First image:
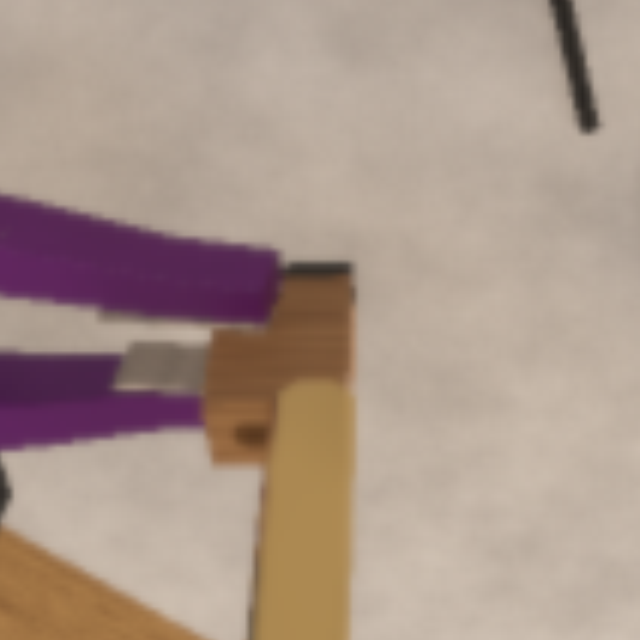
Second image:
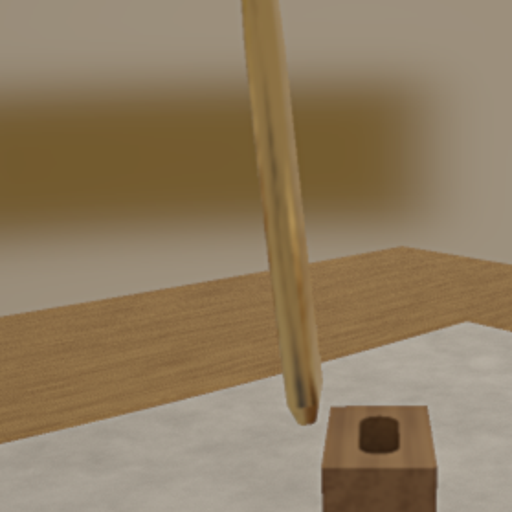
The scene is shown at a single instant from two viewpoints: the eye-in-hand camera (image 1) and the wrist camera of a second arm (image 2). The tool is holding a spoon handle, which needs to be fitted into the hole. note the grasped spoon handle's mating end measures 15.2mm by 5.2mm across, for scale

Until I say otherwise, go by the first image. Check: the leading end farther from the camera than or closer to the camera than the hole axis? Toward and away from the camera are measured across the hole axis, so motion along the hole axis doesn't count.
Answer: closer

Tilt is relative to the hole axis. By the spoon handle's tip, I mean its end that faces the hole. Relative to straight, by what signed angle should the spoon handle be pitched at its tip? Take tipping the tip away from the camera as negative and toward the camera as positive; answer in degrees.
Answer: +5.4°

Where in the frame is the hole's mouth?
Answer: (277, 434)

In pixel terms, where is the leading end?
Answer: (314, 388)

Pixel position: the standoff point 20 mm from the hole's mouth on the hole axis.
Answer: (270, 515)

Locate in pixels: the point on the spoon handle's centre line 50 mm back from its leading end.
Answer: (300, 593)

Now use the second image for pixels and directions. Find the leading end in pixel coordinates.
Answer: (308, 415)

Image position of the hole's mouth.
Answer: (379, 434)

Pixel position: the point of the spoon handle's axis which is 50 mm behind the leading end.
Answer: (271, 105)

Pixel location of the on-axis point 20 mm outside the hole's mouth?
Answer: (378, 308)

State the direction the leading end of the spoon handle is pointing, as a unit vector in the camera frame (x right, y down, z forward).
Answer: [0.11, 0.99, 0.10]

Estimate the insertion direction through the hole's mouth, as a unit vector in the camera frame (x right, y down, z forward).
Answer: [0.01, 0.99, 0.11]

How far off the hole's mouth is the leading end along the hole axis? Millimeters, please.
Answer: 0.3 mm

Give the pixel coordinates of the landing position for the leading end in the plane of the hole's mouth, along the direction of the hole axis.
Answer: (308, 417)

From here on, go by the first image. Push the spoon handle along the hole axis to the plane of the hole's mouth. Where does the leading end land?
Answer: (314, 387)
